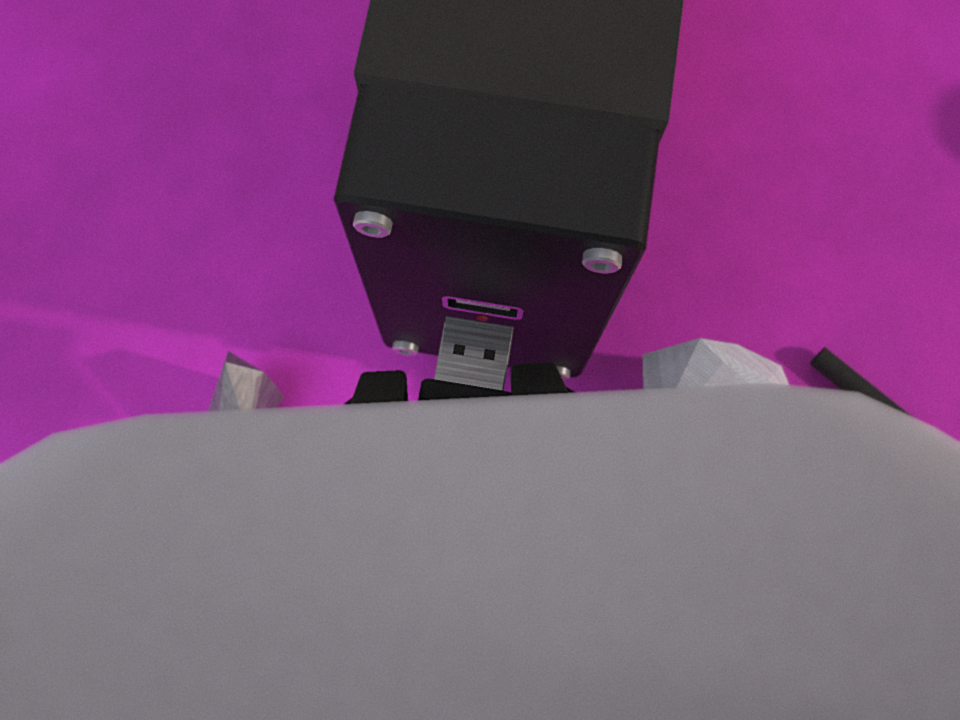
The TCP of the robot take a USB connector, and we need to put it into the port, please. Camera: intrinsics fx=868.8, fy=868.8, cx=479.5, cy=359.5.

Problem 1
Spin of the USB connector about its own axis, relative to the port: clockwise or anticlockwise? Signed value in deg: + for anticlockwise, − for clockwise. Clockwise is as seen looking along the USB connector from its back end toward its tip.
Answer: 0

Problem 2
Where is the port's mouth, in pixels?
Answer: (482, 308)

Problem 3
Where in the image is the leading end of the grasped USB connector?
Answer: (479, 324)

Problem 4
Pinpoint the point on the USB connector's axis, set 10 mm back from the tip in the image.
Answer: (470, 379)

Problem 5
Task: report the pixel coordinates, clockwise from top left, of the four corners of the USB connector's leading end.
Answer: (445, 315), (513, 326), (512, 333), (446, 323)

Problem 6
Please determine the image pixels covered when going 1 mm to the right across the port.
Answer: 5.7

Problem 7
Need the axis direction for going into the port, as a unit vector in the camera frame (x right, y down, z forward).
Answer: [0.16, -0.95, 0.25]

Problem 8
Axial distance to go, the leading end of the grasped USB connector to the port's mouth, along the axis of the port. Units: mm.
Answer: 3.2 mm

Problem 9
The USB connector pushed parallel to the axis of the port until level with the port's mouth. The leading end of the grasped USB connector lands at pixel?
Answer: (482, 307)

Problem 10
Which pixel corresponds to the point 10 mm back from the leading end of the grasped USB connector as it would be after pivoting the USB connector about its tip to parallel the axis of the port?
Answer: (470, 379)
